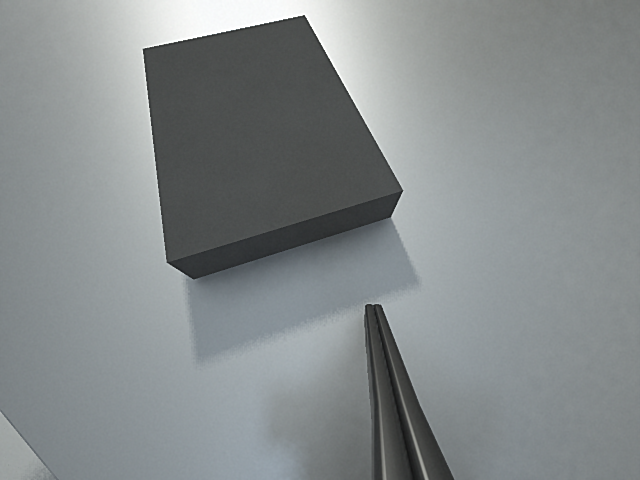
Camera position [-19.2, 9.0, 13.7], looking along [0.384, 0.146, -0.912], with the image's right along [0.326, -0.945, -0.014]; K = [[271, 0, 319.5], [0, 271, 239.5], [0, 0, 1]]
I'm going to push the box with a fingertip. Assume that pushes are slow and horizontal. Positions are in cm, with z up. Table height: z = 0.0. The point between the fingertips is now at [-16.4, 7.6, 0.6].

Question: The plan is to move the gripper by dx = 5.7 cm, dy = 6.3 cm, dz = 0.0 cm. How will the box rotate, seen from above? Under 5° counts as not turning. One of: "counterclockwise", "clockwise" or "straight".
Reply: straight
